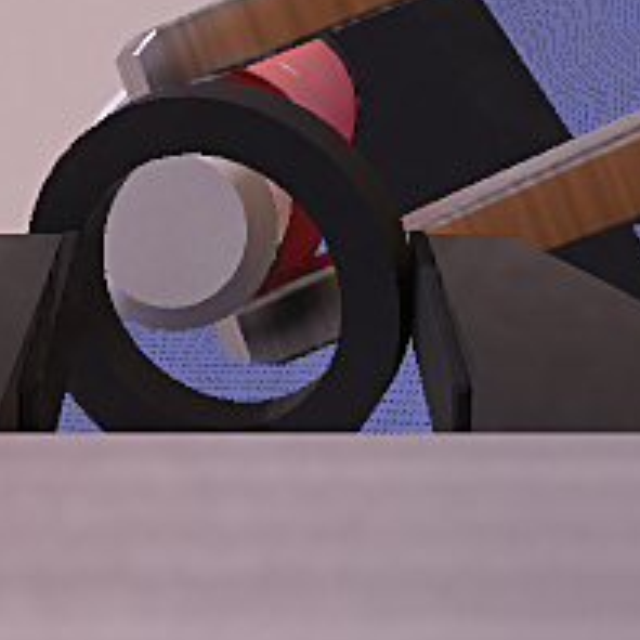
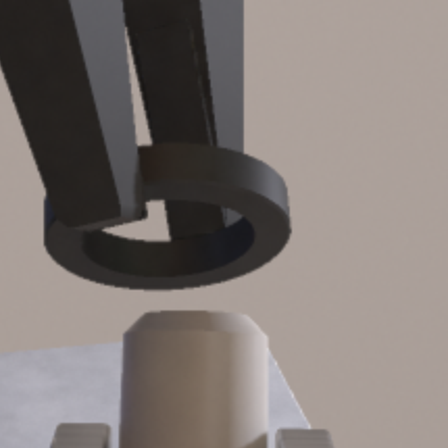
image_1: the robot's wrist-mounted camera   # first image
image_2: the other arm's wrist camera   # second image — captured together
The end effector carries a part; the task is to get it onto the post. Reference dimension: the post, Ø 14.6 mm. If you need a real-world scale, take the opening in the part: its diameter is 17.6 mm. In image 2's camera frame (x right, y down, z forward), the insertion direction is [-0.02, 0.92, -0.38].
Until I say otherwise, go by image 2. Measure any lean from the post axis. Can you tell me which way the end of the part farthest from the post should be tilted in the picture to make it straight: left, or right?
Right

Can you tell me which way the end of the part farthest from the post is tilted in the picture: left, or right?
Left

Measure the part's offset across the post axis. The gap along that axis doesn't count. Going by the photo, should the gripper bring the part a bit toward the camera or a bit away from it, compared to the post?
A bit away from the camera, 3.9 mm.

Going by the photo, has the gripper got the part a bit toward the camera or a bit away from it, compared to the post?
A bit toward the camera, 3.9 mm.

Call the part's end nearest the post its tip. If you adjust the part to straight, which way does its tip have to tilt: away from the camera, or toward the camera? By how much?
Away from the camera, 18 degrees

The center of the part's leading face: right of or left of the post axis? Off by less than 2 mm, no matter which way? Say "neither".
Left

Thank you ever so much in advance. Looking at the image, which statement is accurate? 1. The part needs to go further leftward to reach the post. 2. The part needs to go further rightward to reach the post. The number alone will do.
2
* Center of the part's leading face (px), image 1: (228, 269)
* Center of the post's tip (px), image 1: (169, 229)
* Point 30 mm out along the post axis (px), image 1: (91, 323)
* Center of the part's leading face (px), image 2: (167, 240)
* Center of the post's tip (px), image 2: (196, 315)
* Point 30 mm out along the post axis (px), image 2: (202, 27)
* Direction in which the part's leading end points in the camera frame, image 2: [0.05, 0.77, -0.64]
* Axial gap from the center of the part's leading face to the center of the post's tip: 6.8 mm
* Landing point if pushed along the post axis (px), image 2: (165, 311)
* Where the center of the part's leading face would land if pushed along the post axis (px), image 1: (238, 251)

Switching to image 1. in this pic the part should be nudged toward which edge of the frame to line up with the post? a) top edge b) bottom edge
a
